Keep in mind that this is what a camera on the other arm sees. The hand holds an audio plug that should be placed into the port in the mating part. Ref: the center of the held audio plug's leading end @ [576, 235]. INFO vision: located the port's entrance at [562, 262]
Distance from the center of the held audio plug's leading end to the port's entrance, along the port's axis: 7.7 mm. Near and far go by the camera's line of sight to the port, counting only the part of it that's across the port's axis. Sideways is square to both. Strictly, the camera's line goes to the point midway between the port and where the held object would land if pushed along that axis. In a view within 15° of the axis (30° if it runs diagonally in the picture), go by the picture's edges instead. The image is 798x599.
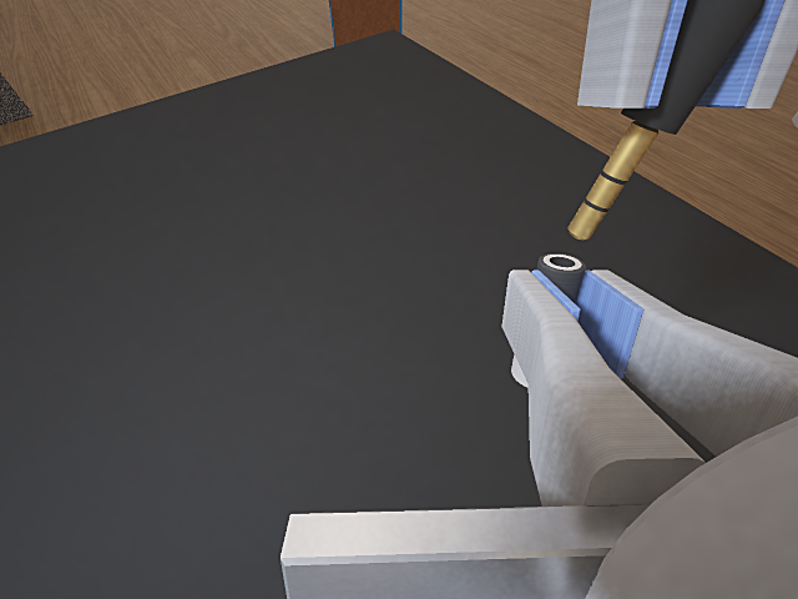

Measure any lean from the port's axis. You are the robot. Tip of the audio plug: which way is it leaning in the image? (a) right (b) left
b
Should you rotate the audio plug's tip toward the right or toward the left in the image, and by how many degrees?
Toward the right, 17.0°
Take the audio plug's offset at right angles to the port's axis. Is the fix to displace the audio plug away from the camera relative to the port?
No
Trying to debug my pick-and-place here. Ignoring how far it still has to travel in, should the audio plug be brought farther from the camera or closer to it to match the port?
Closer
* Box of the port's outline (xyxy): [549, 256, 575, 267]
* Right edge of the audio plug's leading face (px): [584, 239]
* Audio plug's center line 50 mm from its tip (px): [713, 19]
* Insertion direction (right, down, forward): [0.00, 0.86, 0.52]
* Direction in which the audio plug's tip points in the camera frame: [-0.27, 0.76, 0.60]
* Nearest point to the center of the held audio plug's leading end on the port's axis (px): [568, 236]
